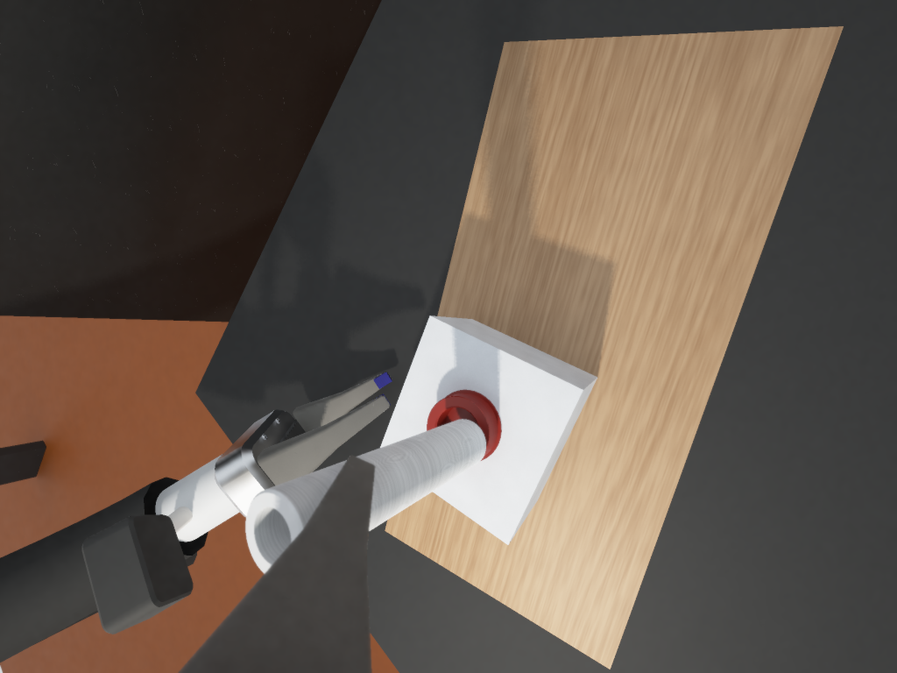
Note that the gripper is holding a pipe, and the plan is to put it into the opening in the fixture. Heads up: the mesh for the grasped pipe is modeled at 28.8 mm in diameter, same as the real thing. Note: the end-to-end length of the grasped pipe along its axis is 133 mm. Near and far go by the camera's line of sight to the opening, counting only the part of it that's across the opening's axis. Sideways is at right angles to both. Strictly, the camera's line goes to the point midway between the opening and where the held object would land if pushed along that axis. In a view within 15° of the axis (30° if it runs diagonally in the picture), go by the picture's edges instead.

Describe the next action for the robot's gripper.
Tilt the pipe's rear end 2° toward the bottom of the picture, pivoting on its leading end. Move the pipe 8 mm toward the top of the picture and 4 mm away from the viewer. Then guide it straight in.
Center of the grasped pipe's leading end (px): (464, 442)
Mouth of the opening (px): (456, 431)
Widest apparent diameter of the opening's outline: 48 px
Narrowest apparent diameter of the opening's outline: 41 px
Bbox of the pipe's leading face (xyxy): [444, 419, 486, 465]
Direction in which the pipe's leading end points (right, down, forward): [0.48, 0.00, 0.87]
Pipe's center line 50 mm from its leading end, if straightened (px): (422, 467)
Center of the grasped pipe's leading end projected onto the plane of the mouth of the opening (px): (467, 440)
